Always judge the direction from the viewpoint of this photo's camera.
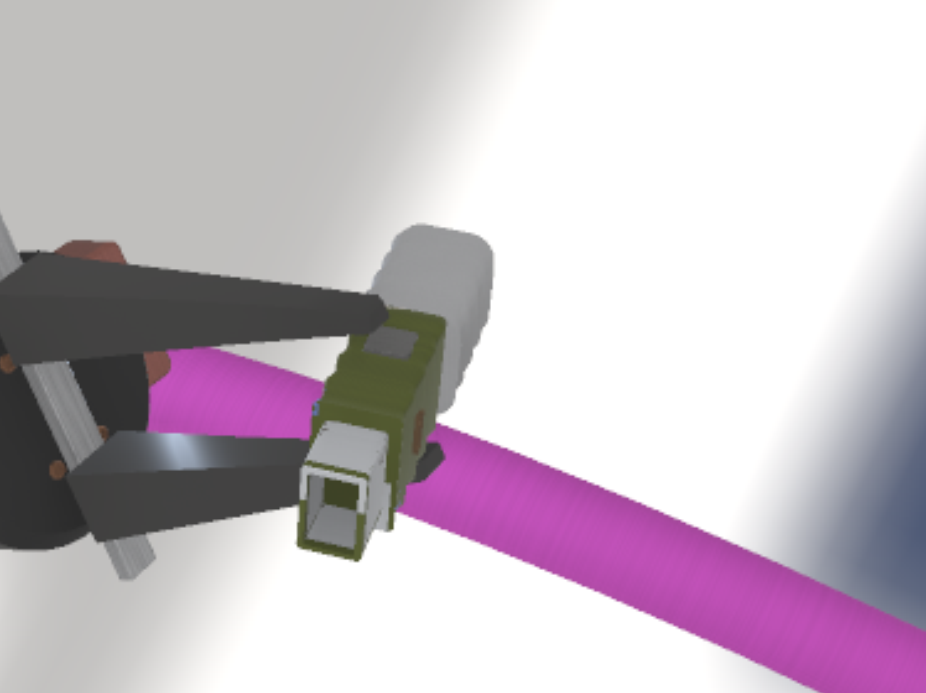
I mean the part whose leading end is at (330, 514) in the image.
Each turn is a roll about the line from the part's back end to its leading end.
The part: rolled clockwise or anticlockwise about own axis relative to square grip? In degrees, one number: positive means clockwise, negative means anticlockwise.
+26.1
